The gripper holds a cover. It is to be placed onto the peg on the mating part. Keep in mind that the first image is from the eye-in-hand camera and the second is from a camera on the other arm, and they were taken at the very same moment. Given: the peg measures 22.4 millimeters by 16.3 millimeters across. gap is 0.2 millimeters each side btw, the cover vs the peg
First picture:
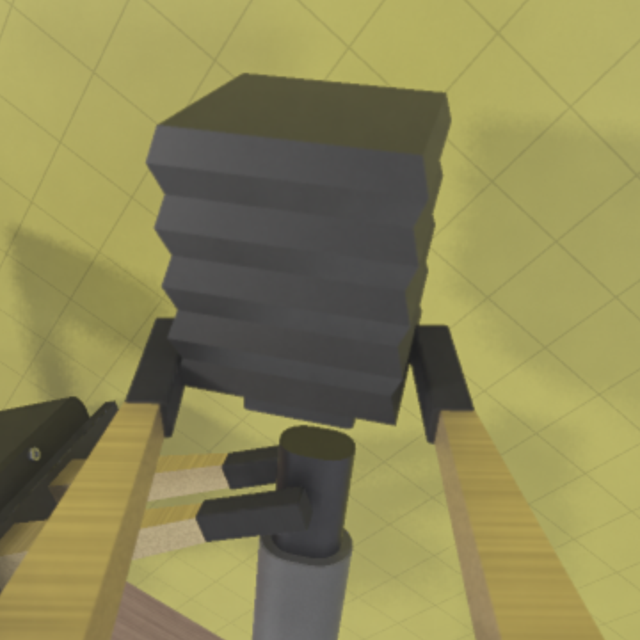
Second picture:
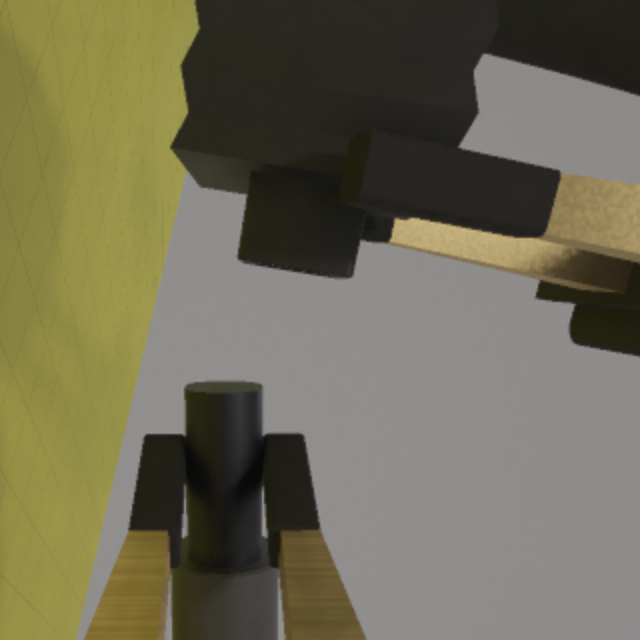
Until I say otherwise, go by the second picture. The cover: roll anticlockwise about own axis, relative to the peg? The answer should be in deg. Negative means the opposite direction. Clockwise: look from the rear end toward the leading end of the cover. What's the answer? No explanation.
-4
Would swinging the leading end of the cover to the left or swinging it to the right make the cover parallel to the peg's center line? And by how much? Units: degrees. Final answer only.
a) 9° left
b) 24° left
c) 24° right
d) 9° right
d
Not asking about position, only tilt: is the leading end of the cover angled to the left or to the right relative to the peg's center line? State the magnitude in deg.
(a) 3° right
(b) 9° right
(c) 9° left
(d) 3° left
c
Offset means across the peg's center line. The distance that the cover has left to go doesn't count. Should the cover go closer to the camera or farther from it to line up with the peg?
Farther
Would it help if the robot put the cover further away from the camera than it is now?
Yes
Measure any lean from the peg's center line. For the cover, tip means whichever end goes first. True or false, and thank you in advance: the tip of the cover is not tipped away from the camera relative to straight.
False
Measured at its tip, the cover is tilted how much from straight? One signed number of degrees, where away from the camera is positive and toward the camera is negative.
+2°
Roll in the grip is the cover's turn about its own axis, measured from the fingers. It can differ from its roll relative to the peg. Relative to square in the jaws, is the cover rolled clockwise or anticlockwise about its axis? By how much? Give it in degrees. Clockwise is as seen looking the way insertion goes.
14° clockwise
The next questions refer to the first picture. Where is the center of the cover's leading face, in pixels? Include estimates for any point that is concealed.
(307, 393)
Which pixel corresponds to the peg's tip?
(317, 442)
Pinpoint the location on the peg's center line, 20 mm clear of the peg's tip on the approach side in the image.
(324, 381)
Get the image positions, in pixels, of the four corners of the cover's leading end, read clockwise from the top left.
(268, 360), (369, 378), (352, 431), (241, 410)
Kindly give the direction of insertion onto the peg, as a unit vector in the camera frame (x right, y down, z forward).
[-0.10, 0.88, 0.46]
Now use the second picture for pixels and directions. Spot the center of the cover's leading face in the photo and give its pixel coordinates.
(292, 270)
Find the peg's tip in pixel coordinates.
(223, 386)
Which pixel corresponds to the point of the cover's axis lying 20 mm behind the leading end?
(312, 162)
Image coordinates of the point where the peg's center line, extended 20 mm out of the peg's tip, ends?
(223, 287)
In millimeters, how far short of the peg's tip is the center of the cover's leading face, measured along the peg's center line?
23.3 mm
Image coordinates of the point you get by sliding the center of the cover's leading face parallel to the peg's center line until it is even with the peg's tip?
(290, 387)
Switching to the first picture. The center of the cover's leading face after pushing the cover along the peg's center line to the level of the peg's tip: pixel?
(300, 468)
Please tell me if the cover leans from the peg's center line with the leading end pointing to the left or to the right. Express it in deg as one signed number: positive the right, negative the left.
+3
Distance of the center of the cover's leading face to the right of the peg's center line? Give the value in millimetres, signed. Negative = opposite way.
-4.1
